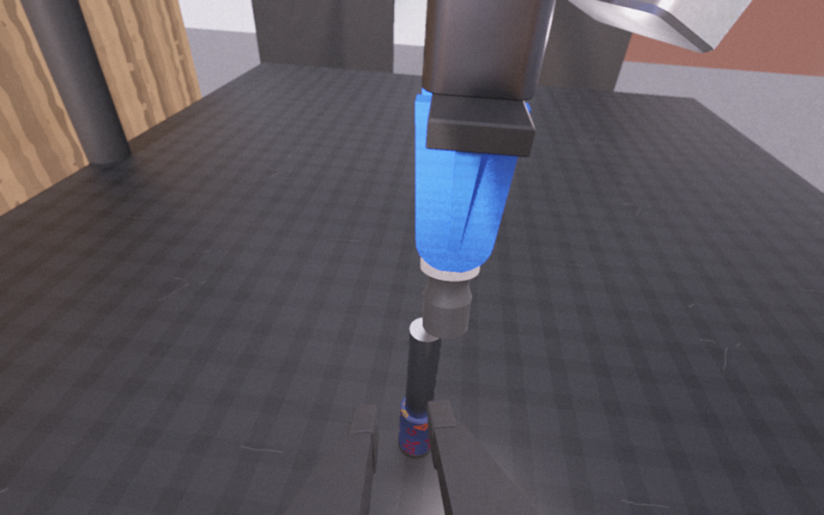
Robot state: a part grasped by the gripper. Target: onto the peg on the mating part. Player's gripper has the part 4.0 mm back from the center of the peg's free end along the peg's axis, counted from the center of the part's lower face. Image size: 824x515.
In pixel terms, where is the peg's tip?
(426, 329)
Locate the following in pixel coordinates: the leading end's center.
(444, 325)
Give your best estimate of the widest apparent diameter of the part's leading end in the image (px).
46 px
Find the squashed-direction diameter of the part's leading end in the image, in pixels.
25 px
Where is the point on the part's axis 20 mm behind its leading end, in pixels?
(448, 279)
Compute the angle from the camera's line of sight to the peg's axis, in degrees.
44°
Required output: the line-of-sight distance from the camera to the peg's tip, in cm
17.0 cm
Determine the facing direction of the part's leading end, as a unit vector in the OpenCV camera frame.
[-0.04, 0.91, 0.42]
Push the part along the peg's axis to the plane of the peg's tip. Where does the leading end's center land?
(443, 333)
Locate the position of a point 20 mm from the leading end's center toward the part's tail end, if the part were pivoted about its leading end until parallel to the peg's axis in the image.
(450, 286)
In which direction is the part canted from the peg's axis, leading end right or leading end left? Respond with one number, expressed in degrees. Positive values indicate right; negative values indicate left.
2
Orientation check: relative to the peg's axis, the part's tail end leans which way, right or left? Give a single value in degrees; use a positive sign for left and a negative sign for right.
2
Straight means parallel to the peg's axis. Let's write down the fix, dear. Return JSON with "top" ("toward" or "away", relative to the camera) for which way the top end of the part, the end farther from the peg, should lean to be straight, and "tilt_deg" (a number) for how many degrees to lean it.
{"top": "toward", "tilt_deg": 12}
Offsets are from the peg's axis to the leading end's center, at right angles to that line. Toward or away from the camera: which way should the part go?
Away from the camera
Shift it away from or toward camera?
Away
